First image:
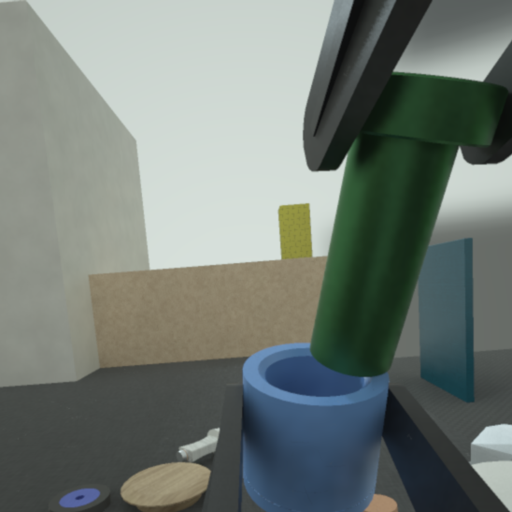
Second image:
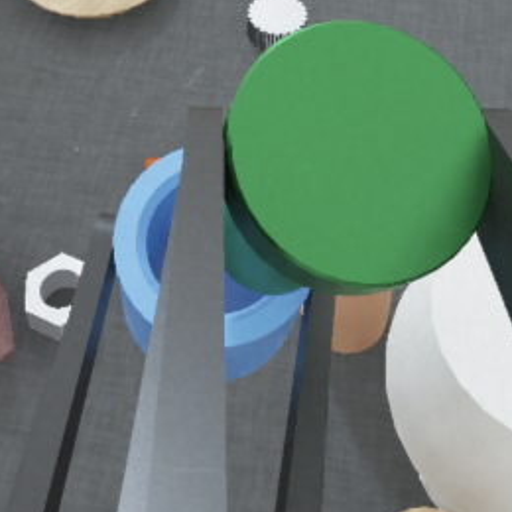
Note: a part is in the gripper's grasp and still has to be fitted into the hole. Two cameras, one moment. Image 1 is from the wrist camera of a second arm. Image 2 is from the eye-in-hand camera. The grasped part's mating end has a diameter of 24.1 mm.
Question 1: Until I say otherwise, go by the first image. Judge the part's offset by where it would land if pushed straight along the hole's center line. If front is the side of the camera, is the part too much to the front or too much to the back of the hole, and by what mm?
Too much to the back, 4.1 mm.

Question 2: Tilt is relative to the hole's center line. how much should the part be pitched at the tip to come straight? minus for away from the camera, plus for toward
+6°

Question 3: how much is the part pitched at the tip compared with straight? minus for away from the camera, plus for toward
-6°

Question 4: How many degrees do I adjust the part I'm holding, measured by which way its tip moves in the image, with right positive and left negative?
7°

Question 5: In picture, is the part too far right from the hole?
Yes

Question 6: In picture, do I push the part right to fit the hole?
No

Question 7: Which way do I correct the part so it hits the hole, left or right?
left
